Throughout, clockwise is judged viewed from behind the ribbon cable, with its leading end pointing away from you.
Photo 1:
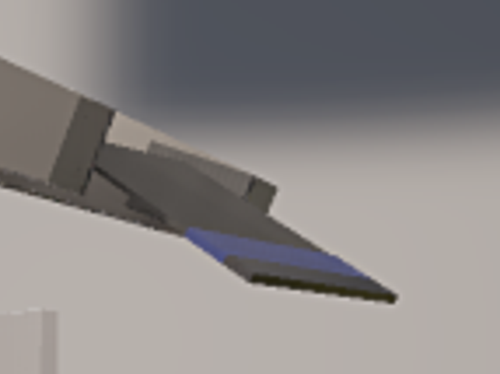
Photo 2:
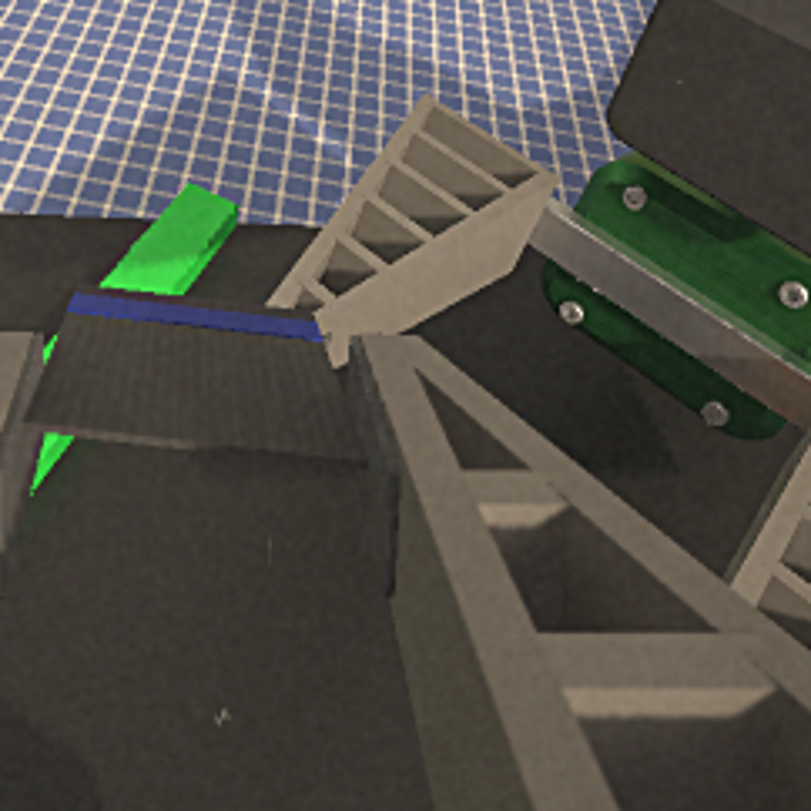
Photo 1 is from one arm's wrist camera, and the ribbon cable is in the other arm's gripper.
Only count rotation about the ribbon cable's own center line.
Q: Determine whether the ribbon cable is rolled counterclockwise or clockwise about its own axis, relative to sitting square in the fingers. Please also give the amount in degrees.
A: 6.6 degrees clockwise
